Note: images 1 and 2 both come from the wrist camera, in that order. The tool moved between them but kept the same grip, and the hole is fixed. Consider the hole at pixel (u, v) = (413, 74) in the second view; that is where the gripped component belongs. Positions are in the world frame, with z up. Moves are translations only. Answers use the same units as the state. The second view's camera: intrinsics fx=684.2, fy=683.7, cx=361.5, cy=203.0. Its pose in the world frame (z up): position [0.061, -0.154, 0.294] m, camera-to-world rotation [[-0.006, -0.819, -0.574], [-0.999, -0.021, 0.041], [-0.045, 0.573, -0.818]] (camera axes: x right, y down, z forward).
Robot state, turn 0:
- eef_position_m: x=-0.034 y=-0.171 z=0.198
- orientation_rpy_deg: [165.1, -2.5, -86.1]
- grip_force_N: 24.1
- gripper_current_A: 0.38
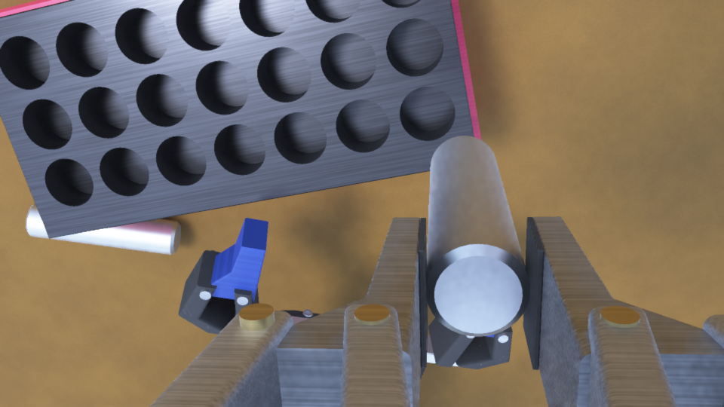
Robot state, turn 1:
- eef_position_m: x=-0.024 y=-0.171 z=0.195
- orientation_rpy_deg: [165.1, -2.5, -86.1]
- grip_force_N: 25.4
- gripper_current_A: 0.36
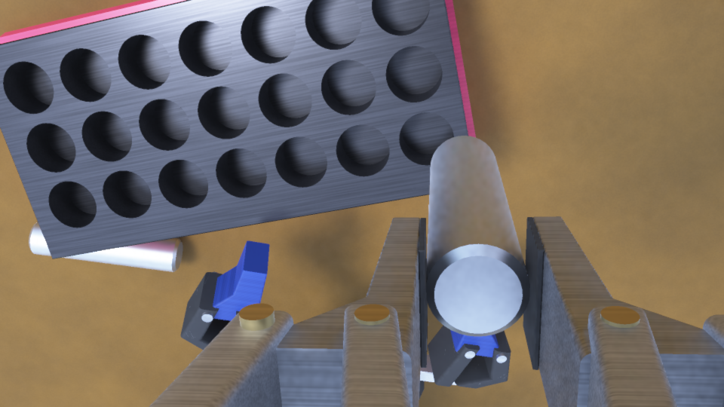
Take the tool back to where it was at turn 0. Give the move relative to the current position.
x=-0.010 y=0.000 z=0.003
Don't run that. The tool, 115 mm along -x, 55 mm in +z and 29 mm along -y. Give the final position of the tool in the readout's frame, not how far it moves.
x=-0.139 y=-0.200 z=0.250
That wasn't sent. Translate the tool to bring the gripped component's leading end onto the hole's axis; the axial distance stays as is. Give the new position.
x=-0.013 y=-0.154 z=0.191
